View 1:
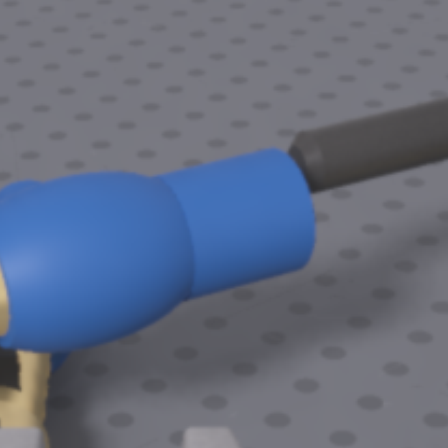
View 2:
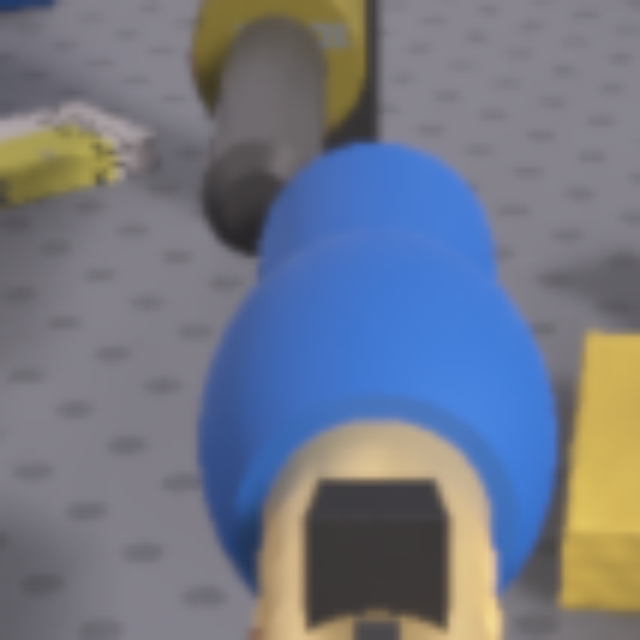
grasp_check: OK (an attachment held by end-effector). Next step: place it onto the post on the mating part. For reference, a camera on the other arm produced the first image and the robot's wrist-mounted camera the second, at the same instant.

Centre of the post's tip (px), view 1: [296, 165]
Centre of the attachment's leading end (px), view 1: [284, 209]
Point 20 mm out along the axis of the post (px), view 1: [186, 192]
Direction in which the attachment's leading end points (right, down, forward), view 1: [0.91, -0.28, 0.32]
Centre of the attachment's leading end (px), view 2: [376, 259]
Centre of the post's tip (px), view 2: [259, 208]
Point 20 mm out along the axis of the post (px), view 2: [249, 295]
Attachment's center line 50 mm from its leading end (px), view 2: [376, 533]
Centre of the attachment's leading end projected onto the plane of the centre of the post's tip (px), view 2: [376, 225]
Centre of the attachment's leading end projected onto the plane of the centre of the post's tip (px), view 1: [328, 198]

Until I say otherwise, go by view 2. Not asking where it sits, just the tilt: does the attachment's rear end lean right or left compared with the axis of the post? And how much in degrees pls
0°

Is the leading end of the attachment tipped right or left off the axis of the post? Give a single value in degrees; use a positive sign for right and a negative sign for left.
0

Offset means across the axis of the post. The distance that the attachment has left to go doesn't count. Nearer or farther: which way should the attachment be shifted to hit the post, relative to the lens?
Nearer

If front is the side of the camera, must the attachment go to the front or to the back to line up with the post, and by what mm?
To the front, 1 mm.
